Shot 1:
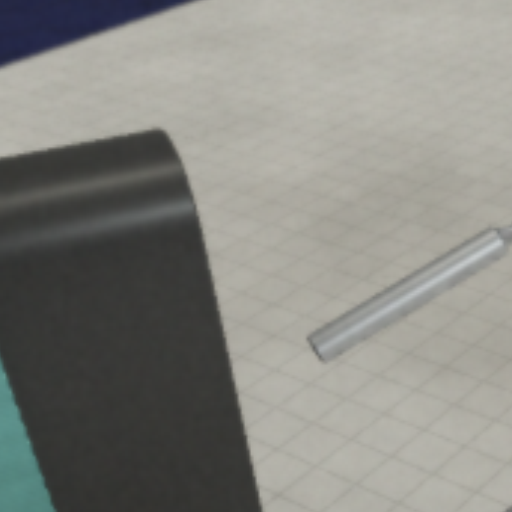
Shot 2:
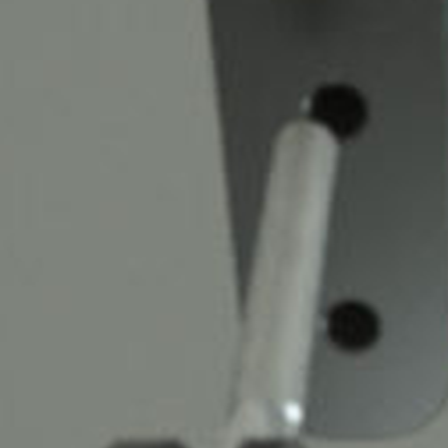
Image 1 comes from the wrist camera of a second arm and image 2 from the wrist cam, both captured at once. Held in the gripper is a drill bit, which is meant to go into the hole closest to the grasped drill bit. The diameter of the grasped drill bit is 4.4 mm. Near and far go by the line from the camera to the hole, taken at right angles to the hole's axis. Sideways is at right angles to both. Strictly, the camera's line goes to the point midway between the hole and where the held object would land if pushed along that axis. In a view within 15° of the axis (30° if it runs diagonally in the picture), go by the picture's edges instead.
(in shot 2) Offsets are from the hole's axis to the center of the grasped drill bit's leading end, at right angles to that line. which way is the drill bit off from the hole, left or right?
left

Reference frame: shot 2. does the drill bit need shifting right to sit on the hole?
yes

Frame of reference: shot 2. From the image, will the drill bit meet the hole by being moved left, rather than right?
No

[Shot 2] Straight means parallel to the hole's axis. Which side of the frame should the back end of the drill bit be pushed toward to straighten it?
Left

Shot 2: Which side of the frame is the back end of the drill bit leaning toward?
Right

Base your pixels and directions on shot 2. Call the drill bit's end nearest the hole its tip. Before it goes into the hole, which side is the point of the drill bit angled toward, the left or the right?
It's angled toward the left.

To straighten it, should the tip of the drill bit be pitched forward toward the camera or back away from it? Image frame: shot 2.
The tip should be pitched back away from the camera.

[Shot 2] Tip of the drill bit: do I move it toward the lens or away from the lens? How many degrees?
Away from the lens, 17°

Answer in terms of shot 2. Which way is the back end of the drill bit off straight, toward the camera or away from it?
Away from the camera, by 17°.
